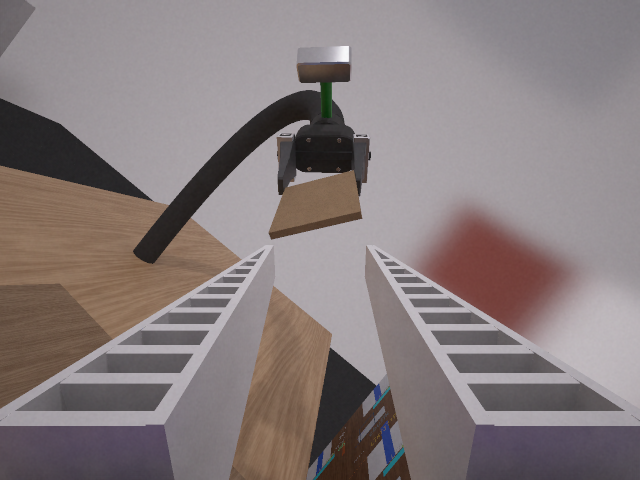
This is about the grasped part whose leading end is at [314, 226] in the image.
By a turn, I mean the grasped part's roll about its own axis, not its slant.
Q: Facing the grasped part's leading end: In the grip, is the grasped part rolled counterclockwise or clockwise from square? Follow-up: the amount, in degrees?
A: 16° counterclockwise
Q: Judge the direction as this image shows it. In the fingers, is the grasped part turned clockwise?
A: no
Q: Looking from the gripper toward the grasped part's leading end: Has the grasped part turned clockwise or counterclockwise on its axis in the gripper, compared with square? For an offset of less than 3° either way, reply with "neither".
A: clockwise
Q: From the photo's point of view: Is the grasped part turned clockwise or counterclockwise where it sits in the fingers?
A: counterclockwise
